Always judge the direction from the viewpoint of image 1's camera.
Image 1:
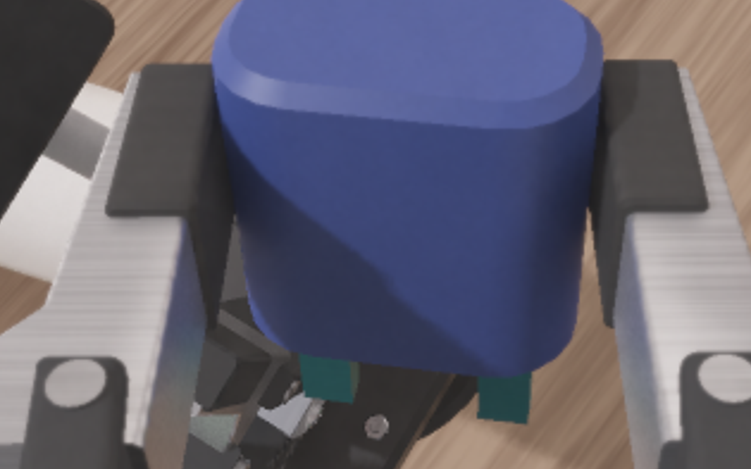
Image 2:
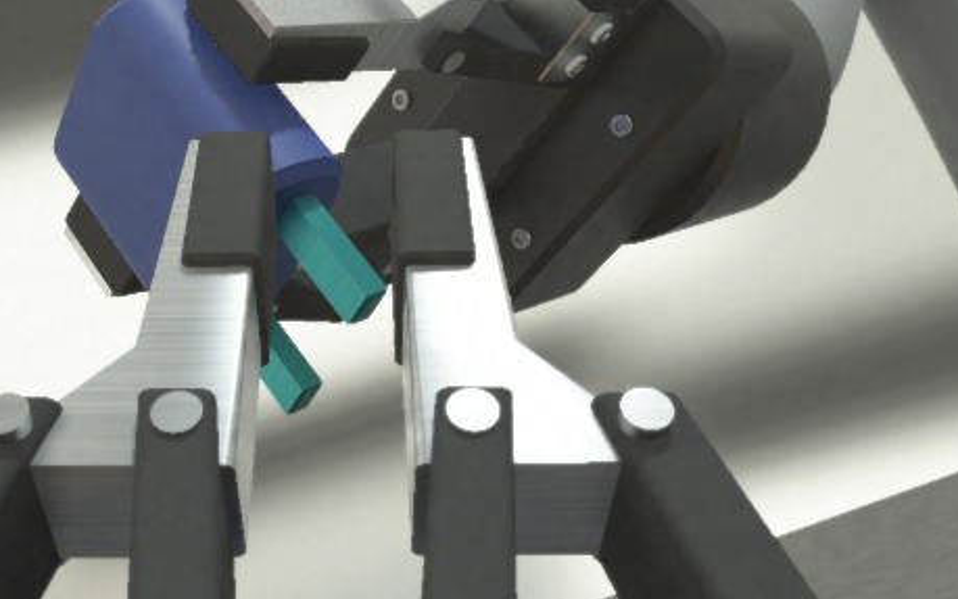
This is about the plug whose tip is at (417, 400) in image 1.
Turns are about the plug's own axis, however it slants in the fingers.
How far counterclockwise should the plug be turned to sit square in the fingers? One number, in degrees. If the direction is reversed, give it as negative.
9.1
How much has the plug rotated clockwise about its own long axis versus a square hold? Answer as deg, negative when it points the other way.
9.1
